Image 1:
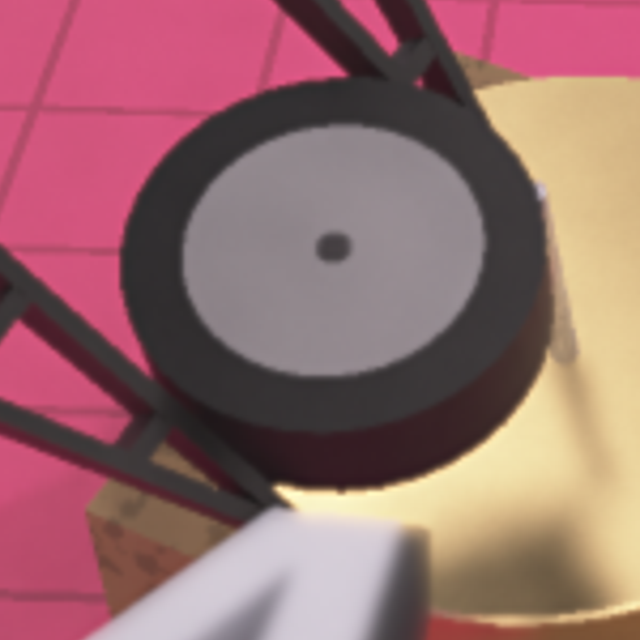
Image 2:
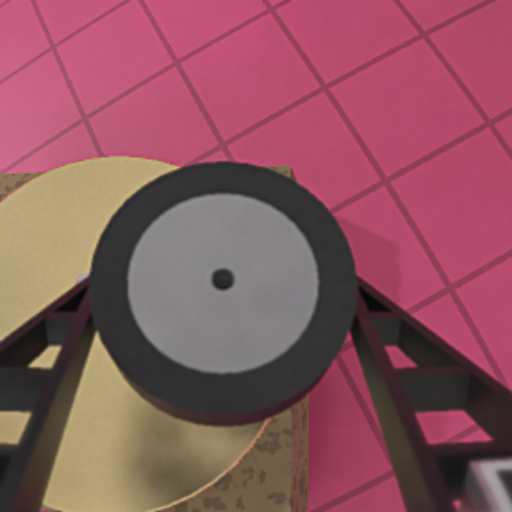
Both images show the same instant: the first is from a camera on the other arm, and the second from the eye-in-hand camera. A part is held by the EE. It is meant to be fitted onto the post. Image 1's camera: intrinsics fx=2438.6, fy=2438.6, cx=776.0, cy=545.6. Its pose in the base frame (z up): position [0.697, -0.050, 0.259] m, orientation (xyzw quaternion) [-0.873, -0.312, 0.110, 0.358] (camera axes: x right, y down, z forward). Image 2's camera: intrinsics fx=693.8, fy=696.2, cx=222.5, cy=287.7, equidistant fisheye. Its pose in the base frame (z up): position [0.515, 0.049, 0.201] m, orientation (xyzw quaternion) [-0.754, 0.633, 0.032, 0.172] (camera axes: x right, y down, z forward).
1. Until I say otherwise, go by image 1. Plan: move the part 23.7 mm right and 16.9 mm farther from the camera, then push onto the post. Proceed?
No. Tilt the part's back end 2 degrees left and 8 degrees farther from the camera, pivoting on its leading end. Then make that move, and push it straight on.
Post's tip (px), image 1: [530, 188]
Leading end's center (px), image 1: [351, 318]
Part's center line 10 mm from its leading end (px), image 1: [339, 269]
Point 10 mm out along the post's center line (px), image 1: [518, 129]
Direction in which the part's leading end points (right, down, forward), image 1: [-0.02, 0.46, 0.89]
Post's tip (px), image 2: [83, 281]
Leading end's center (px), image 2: [222, 306]
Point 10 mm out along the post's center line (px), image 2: [69, 269]
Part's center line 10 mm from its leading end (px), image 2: [222, 287]
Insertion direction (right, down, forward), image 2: [0.08, 0.22, 0.97]
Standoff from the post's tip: 4.1 mm
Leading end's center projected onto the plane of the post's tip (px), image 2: [224, 310]
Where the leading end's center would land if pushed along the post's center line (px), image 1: [359, 341]
